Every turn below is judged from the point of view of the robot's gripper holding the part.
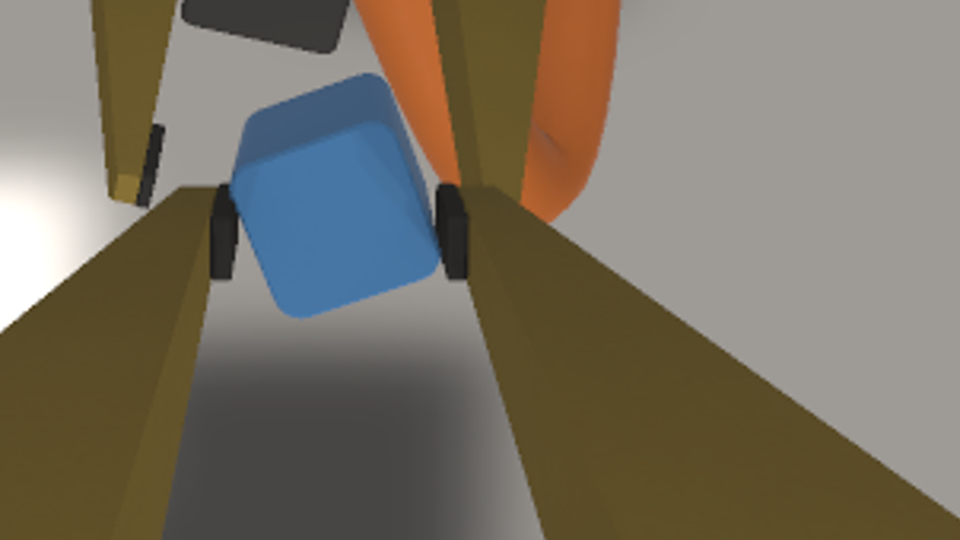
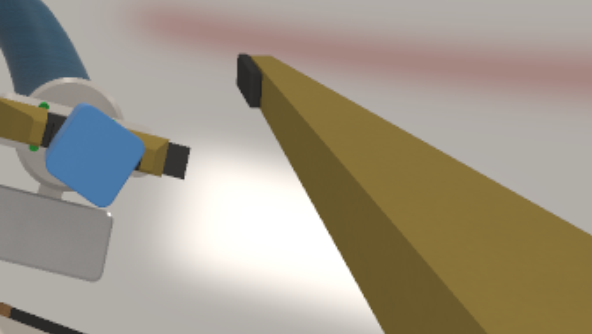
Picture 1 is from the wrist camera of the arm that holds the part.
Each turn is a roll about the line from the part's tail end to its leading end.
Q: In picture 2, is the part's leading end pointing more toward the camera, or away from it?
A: toward
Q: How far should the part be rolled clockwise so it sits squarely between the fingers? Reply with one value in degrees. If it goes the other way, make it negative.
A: 21
